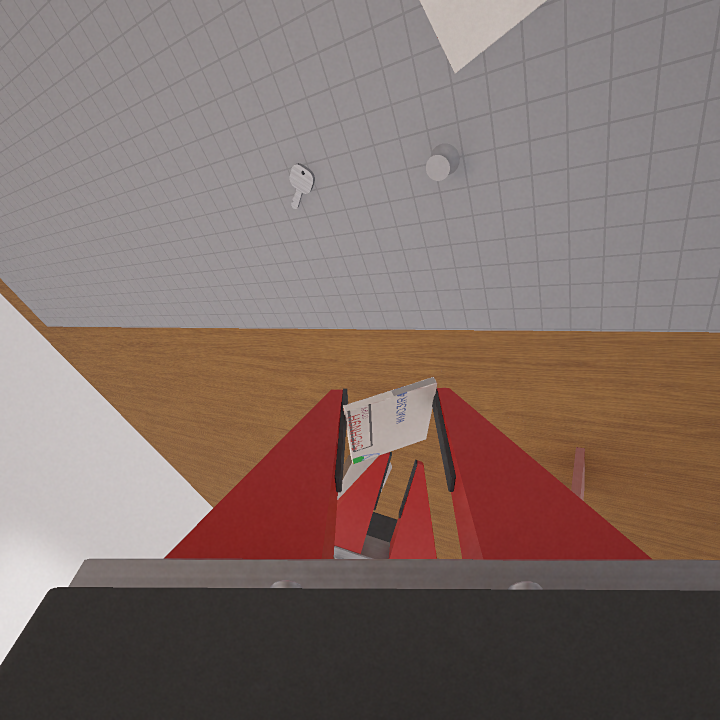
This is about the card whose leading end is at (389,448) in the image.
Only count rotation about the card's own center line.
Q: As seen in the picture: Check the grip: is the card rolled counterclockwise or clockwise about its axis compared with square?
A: counterclockwise
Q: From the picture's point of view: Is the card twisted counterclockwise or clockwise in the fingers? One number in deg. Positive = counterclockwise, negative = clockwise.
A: 20
